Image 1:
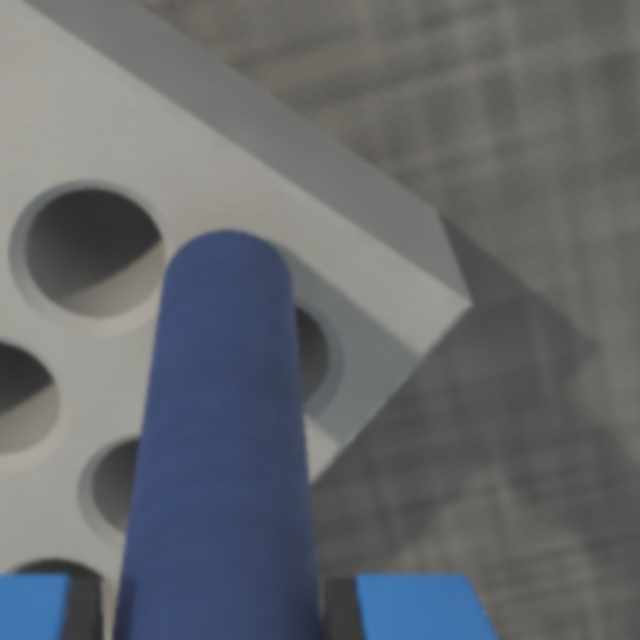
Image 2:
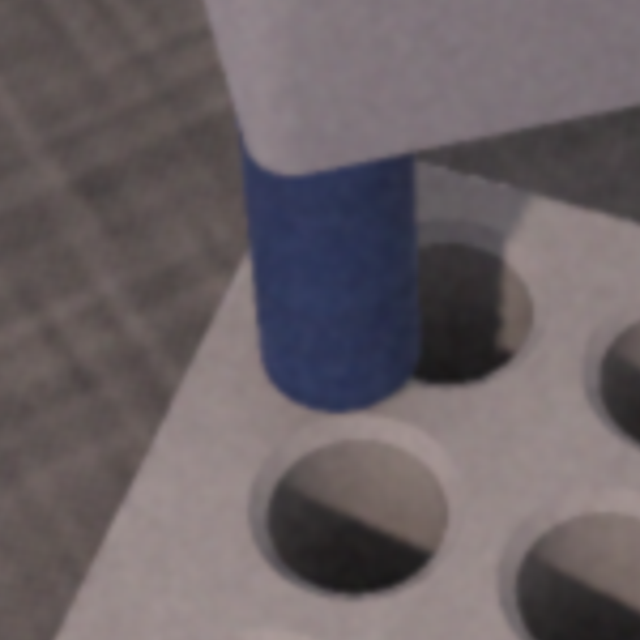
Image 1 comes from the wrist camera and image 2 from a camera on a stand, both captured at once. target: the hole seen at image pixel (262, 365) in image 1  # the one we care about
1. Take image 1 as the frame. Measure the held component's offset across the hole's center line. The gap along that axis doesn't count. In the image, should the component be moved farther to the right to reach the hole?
Yes
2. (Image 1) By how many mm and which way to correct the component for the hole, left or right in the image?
5 mm right
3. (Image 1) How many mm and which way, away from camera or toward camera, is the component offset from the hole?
14 mm toward the camera.
